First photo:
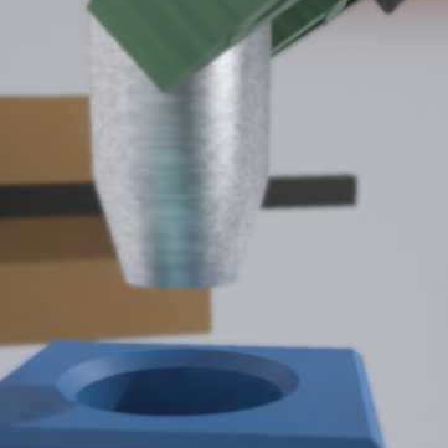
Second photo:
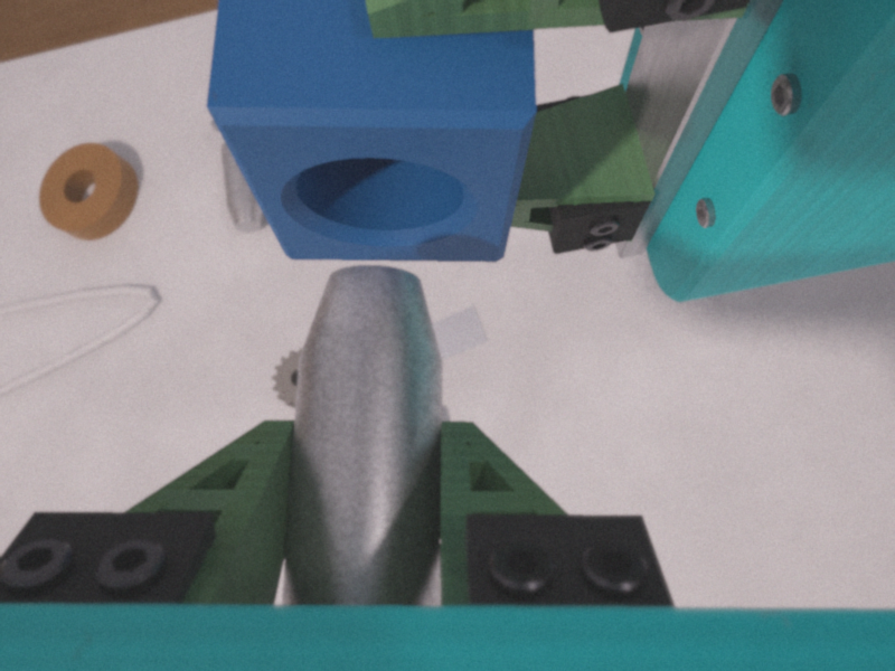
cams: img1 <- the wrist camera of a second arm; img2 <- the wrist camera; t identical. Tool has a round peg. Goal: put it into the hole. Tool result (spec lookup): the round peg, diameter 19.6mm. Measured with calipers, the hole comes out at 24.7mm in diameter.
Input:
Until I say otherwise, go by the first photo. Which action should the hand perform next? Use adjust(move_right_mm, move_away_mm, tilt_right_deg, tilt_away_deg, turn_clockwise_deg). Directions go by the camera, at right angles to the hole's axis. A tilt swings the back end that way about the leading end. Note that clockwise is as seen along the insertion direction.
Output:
adjust(-0.5, -0.2, 0, 0, 0)
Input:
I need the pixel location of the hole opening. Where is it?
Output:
(179, 377)
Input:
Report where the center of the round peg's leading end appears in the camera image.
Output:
(182, 279)
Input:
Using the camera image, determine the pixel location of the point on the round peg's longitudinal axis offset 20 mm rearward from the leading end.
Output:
(180, 98)
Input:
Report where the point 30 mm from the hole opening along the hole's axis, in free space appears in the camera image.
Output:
(176, 115)
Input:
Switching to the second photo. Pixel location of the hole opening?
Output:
(380, 207)
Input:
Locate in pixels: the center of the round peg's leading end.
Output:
(375, 281)
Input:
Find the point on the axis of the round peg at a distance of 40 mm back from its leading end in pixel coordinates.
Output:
(362, 578)
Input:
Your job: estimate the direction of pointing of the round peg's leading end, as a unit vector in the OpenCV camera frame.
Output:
[0.01, -0.96, 0.28]
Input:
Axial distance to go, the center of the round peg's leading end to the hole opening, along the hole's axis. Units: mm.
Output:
12 mm
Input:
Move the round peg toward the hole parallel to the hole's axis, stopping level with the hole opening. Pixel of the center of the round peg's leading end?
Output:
(378, 206)
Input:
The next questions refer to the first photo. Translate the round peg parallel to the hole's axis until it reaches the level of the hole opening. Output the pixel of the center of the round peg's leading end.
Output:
(184, 377)
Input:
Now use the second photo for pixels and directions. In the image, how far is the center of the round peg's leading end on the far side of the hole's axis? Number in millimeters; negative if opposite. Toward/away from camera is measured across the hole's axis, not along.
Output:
0
